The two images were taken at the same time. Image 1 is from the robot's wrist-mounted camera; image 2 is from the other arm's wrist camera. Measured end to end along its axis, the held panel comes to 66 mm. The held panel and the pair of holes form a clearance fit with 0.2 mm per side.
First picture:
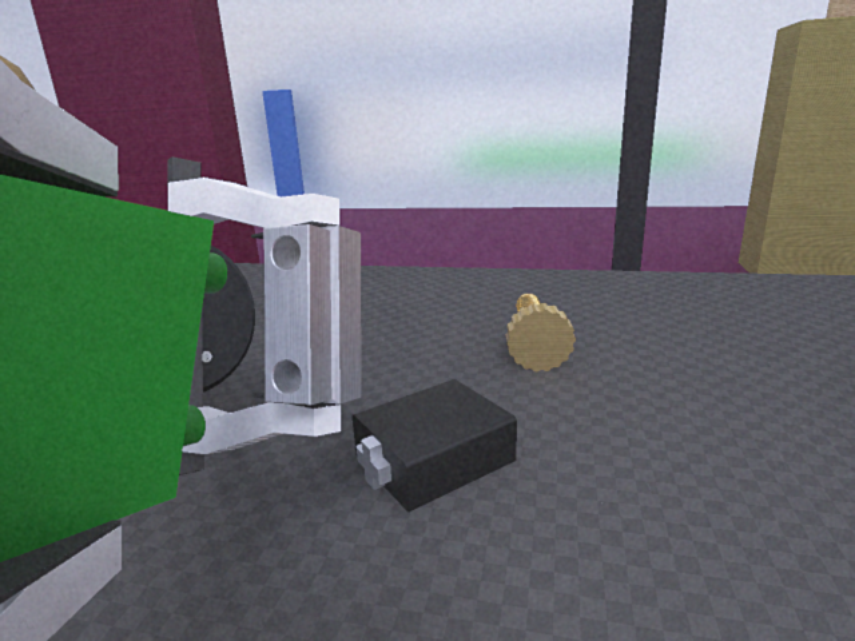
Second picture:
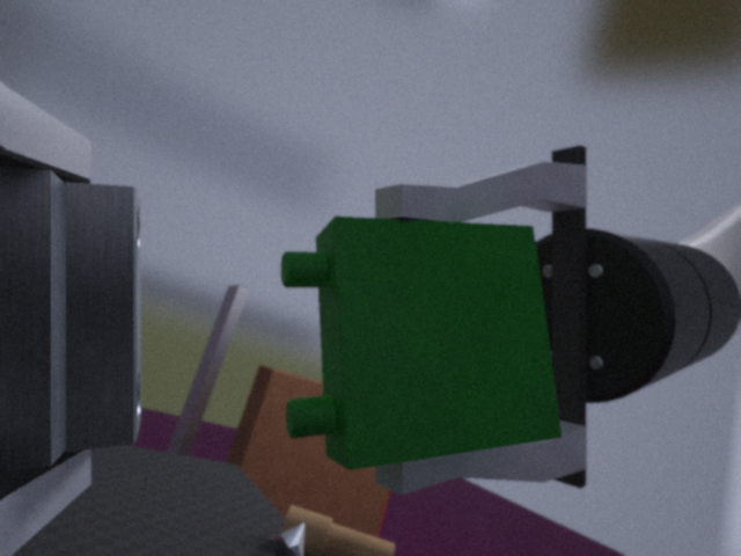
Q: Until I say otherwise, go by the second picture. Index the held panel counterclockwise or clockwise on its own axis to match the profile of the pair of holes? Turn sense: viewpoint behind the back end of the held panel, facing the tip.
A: Counterclockwise

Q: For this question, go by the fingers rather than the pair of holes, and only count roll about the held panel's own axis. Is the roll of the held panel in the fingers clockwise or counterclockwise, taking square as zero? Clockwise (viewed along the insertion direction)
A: Clockwise

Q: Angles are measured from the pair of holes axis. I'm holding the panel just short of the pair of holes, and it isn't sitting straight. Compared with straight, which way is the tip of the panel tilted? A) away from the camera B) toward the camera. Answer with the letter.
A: A

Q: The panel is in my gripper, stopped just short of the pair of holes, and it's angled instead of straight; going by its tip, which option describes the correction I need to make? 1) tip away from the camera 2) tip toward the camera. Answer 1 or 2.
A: 2
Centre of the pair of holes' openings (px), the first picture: [286, 315]
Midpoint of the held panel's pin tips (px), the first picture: [203, 349]
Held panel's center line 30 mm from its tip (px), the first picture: [61, 360]
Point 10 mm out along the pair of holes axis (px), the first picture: [261, 315]
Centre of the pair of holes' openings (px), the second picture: [138, 312]
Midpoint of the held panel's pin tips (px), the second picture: [286, 342]
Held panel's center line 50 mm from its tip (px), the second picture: [477, 332]
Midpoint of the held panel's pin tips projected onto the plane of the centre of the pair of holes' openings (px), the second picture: [138, 350]
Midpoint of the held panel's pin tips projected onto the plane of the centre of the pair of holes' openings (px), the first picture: [285, 343]

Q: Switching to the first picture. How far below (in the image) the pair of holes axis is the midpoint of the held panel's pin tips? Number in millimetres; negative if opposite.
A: 7.4
